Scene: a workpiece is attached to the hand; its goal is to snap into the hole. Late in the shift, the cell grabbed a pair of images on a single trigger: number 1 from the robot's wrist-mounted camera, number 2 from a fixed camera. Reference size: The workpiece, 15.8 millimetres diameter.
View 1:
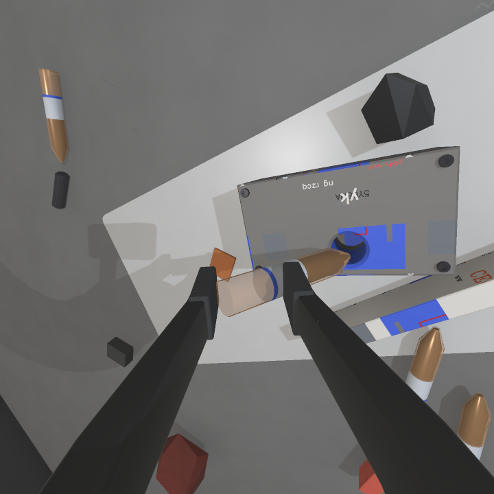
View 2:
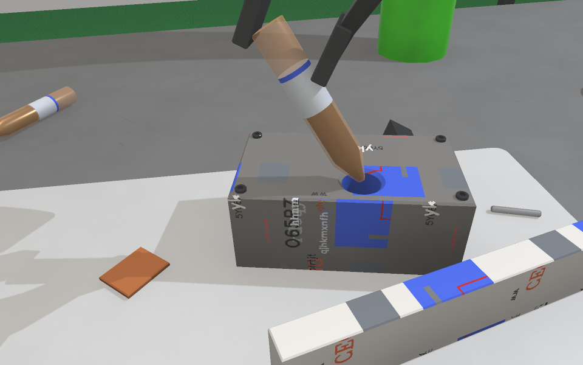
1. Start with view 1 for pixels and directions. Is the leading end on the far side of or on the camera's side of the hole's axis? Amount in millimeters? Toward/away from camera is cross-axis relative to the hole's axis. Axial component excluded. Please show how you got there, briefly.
View 1: leading end at (347, 256), hole at (347, 250)
View 2: leading end at (361, 179), hole at (361, 180)
Let g be the gap along the axis, d the offset away from view 1's camera, and s the offset to the right in view 1
s ≈ 0.3 mm
In view 1 it looks 3.5 mm out along the axis: 0.33 g + 0.94 d = 3.5
In view 2 it looks 0.3 mm out along the axis: 0.82 g - 0.56 d - 0.08 s = 0.3
Solving: g = 2.4 mm, d = 2.9 mm
=> 2.9 mm to the far side

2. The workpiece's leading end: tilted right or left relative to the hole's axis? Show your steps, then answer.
Leading end at (347, 256)
50 mm back along its center line: (283, 278)
If it were straight, that would be at (340, 297)
The difference has a component of 60.6 px left
At about 2.28 px/mm, that's 60.6 / 2.28 = 26.6 mm
Its rear end leans asin(26.6 / 50) = 32° that way, so its leading end points right
=> right
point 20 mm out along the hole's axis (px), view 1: (345, 262)
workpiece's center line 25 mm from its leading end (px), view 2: (335, 138)
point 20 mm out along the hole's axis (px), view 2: (364, 145)
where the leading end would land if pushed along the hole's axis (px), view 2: (361, 183)
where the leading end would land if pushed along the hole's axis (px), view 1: (347, 254)
